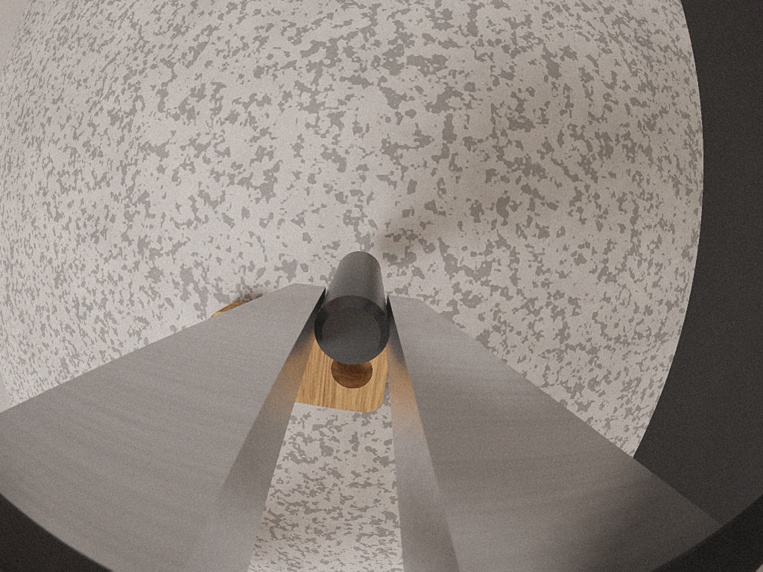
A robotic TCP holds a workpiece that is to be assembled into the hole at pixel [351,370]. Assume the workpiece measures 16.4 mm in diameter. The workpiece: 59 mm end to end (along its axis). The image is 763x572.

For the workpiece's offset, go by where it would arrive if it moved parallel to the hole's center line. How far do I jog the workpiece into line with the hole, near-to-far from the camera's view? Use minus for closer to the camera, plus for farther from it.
+43 mm

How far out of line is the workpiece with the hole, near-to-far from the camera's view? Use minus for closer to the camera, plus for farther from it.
-43 mm

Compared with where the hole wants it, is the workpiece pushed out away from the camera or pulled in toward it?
Pulled in

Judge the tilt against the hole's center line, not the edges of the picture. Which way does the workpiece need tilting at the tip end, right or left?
Right

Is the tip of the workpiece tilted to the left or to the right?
The tip is tilted to the left.

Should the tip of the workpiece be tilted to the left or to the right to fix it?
The tip should be tilted to the right.

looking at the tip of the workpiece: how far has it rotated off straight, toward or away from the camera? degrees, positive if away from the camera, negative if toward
-3°

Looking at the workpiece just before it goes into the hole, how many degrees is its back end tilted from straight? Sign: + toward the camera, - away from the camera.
-3°

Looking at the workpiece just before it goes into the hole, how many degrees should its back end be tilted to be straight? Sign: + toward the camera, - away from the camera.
+3°
